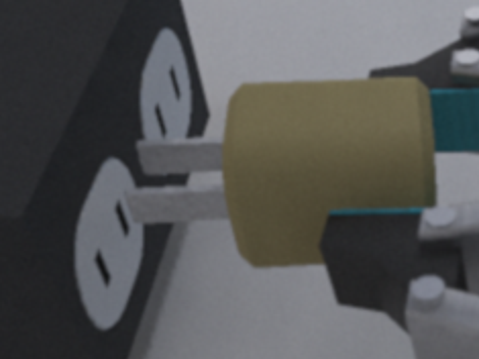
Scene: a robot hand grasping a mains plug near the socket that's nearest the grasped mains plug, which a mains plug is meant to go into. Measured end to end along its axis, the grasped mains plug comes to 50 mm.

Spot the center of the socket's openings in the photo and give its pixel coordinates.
(112, 243)

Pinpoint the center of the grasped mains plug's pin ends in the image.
(134, 181)

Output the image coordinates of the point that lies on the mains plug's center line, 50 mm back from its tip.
(431, 168)

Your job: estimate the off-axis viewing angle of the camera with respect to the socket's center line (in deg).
69°

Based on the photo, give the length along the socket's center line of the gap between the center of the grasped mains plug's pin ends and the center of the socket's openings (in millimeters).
7 mm

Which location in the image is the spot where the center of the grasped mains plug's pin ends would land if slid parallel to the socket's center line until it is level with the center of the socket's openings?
(89, 180)

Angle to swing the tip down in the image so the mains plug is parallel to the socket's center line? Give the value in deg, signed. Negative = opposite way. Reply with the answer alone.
-4

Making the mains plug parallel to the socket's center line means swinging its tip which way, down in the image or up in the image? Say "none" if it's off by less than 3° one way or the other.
up

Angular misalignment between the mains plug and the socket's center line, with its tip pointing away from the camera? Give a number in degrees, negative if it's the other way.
-5

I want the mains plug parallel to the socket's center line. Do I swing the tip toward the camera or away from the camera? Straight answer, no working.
away

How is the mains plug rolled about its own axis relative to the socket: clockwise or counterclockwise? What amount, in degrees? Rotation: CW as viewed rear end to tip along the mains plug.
clockwise, 1°

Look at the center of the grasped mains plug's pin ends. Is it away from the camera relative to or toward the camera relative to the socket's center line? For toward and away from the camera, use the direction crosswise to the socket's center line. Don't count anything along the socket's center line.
toward

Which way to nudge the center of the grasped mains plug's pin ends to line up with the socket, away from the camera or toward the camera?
away
